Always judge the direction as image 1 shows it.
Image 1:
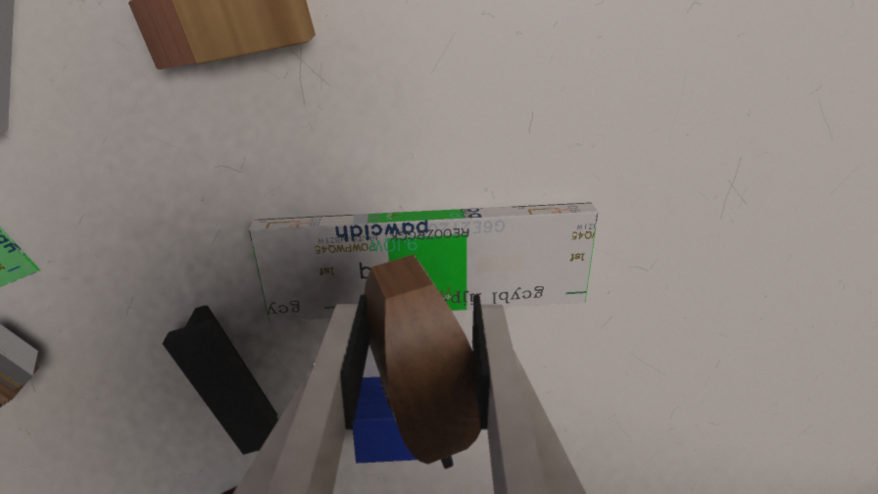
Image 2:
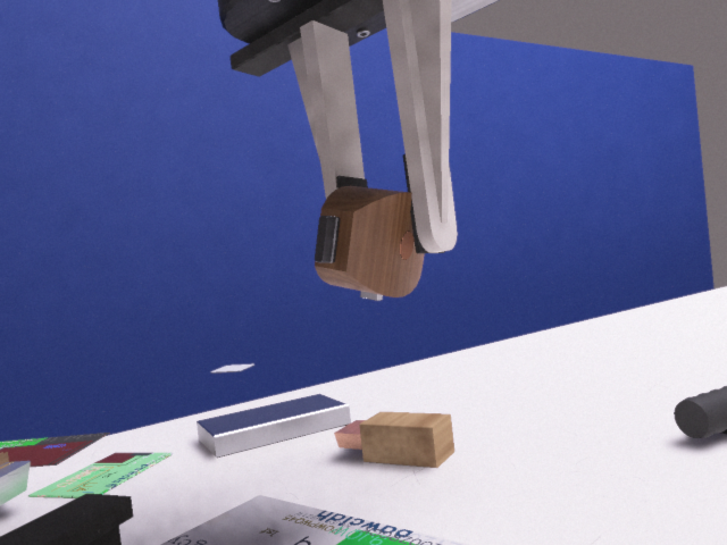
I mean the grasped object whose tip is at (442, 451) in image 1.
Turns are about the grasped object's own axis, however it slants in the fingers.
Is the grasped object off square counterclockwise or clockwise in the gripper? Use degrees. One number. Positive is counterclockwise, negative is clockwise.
17.8
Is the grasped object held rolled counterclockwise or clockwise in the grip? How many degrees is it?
counterclockwise, 17.8°
